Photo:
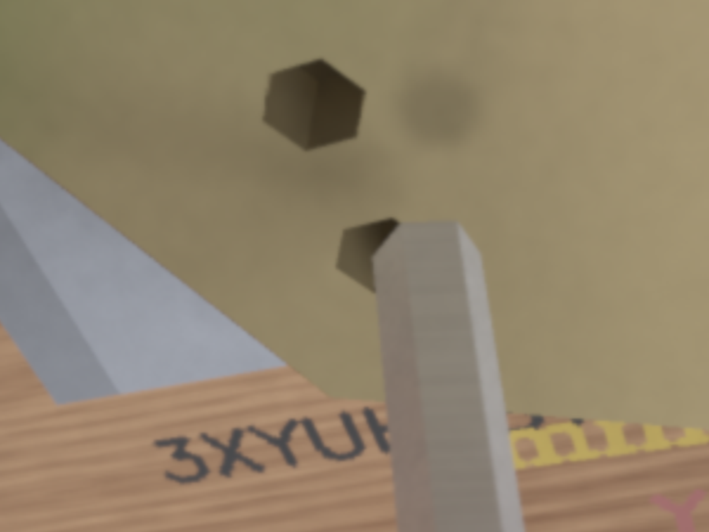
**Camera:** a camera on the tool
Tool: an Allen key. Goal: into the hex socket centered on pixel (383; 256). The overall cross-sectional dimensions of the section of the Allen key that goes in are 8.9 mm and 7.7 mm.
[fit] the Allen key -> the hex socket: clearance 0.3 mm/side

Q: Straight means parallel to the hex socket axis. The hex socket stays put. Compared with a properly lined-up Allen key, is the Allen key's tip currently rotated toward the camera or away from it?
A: The tip is rotated 4° toward the camera.
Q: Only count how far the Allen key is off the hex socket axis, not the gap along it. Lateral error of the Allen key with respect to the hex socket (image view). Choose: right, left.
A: Right
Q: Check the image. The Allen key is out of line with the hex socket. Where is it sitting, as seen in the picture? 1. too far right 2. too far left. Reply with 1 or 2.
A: 1
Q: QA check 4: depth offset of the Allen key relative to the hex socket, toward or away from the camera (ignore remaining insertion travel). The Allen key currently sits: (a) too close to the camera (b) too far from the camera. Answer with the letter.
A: a
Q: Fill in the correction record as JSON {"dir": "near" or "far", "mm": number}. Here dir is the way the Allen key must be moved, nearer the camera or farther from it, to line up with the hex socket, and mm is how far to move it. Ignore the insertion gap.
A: {"dir": "far", "mm": 9.6}
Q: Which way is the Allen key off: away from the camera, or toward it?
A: toward
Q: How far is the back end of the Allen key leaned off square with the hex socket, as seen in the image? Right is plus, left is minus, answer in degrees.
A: 8°
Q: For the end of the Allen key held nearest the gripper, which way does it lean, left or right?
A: right
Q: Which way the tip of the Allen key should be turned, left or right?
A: It should be turned to the right.
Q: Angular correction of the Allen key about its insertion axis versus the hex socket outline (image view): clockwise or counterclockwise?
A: counterclockwise
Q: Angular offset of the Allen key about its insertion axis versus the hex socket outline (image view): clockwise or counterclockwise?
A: clockwise
